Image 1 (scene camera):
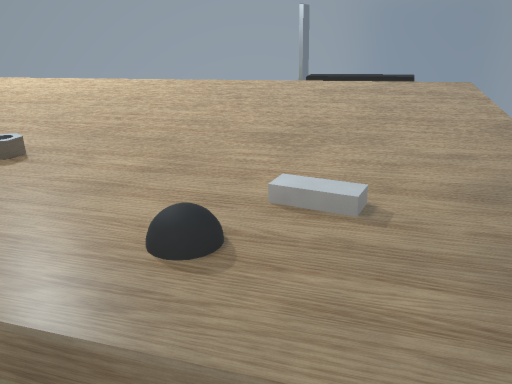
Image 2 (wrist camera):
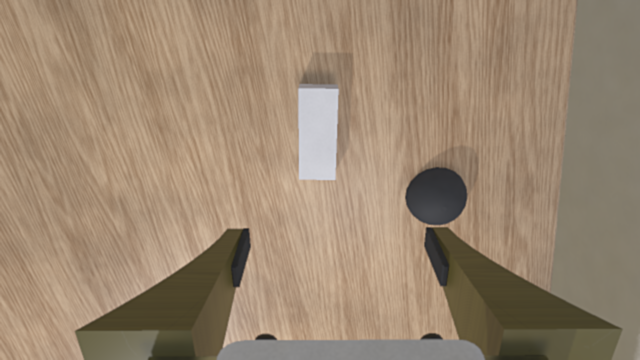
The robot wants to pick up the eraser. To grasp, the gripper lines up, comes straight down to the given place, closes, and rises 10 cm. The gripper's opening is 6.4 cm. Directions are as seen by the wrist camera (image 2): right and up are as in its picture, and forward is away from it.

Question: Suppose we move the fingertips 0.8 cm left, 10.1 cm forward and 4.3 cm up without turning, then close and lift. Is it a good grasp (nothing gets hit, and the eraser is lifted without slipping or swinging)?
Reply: No.
